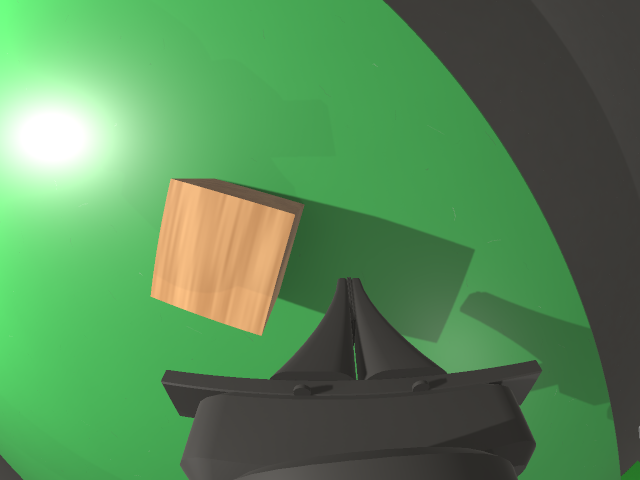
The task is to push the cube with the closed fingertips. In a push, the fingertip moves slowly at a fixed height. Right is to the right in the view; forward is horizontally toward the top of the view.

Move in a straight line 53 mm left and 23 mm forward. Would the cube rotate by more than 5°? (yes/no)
yes
